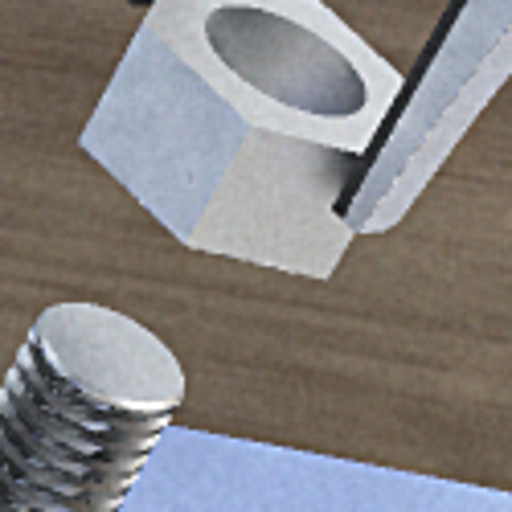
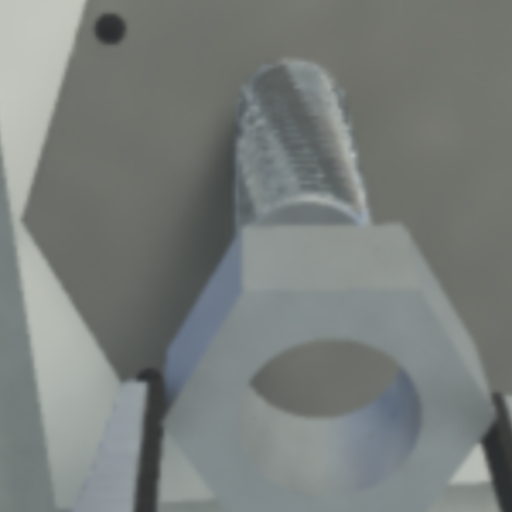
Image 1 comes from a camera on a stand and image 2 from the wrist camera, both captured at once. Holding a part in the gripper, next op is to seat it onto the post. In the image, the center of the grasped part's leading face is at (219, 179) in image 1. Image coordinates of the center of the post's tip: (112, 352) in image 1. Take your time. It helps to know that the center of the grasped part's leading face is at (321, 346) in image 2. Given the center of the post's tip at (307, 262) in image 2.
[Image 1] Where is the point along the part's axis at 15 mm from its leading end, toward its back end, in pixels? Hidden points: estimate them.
(278, 74)
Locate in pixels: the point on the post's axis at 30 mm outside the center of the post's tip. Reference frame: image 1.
(225, 150)
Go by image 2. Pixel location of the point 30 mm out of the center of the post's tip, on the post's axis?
(318, 370)
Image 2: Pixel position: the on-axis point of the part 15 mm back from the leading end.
(328, 410)
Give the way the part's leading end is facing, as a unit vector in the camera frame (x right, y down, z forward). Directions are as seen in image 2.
[-0.03, -0.45, 0.89]
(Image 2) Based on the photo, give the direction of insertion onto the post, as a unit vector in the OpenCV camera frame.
[-0.03, -0.45, 0.89]
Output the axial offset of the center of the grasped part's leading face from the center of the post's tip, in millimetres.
26.0 mm
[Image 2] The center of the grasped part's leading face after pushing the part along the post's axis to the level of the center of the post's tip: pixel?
(311, 255)
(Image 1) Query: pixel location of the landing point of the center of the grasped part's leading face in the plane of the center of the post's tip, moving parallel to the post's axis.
(122, 354)
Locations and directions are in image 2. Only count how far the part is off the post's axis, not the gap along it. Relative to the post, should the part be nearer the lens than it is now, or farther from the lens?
Farther
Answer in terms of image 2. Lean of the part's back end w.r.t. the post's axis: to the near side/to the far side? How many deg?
0°
